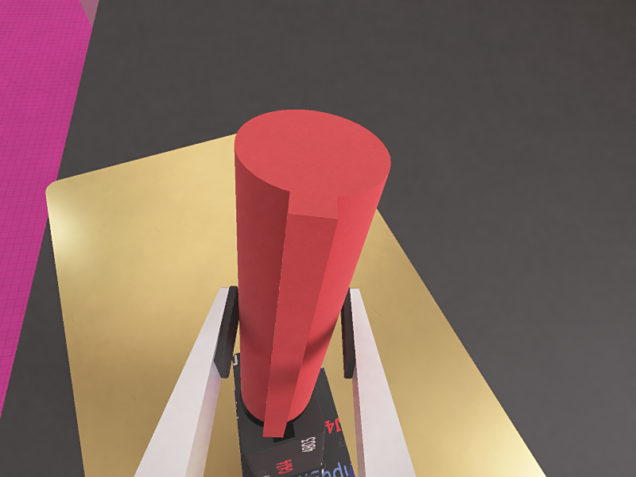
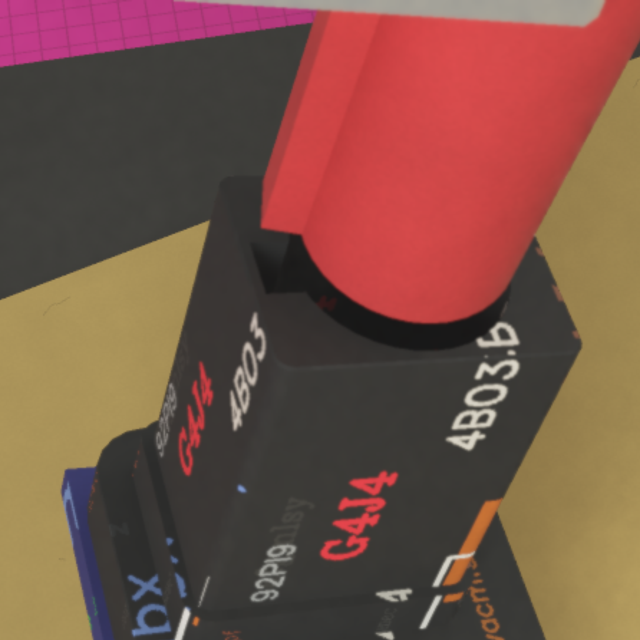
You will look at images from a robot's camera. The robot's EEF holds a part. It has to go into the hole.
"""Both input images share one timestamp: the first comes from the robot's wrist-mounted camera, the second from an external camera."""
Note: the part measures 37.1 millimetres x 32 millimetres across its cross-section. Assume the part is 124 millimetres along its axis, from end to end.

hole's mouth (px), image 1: (275, 390)
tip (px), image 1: (277, 385)
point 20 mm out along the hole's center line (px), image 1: (272, 372)
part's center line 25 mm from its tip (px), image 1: (280, 361)
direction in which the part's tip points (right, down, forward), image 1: [-0.14, 0.69, 0.71]
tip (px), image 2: (409, 228)
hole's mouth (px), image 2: (401, 262)
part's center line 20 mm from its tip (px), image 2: (449, 137)
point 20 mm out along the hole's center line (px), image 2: (439, 163)
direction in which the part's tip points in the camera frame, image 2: [-0.26, 0.51, 0.82]
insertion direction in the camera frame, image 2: [-0.27, 0.62, 0.74]
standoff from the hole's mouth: 8 mm
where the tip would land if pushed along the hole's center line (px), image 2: (394, 268)
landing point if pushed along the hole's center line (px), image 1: (278, 392)
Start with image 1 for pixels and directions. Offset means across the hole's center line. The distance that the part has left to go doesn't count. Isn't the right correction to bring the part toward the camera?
No
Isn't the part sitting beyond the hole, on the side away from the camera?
No
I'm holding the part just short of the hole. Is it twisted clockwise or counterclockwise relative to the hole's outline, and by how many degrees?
Clockwise, 15 degrees.
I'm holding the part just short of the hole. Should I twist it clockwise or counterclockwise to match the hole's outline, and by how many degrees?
Counterclockwise, 15 degrees.
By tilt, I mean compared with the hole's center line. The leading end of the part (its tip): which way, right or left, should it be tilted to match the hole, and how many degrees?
Right, 7°
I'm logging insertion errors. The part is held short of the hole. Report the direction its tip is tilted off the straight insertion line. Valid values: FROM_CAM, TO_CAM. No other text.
FROM_CAM
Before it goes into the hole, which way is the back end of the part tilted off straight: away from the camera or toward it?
The back end is tilted 2° toward the camera.
